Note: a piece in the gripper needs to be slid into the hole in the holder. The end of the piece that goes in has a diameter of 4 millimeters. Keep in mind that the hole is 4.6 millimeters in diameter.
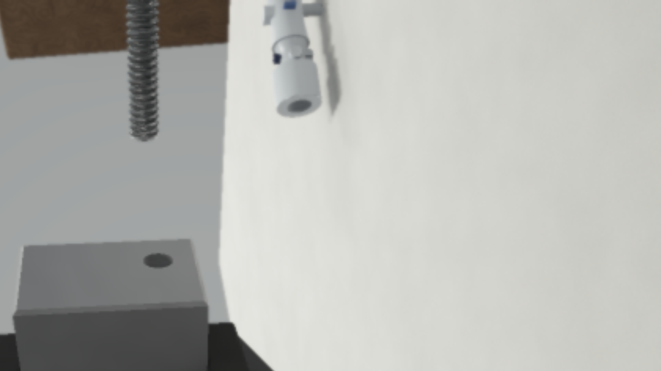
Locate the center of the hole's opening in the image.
(158, 260)

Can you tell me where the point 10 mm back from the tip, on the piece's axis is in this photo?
(143, 57)

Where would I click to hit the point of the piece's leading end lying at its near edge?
(144, 141)

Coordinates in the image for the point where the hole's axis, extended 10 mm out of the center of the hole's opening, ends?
(156, 197)

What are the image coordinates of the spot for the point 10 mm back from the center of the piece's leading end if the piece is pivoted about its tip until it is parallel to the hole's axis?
(141, 56)

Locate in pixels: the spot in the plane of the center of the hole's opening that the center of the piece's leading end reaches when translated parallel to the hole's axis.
(147, 268)

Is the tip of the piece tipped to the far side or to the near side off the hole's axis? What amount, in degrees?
1 deg to the far side

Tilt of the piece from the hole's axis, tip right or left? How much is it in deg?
1 deg left

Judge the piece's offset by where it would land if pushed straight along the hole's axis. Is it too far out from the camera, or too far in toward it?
Too far in toward the camera, 2.4 mm.

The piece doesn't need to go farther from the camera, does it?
Yes, it does.

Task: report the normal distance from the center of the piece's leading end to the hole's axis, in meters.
0.0028
